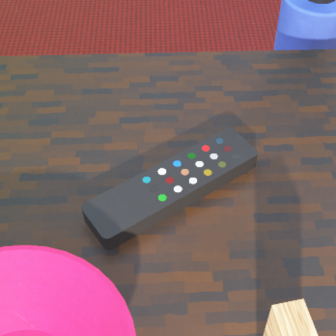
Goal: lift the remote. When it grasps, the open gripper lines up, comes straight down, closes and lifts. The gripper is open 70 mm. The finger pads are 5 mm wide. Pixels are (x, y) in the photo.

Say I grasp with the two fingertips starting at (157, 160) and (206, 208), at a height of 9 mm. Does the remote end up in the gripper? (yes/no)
yes
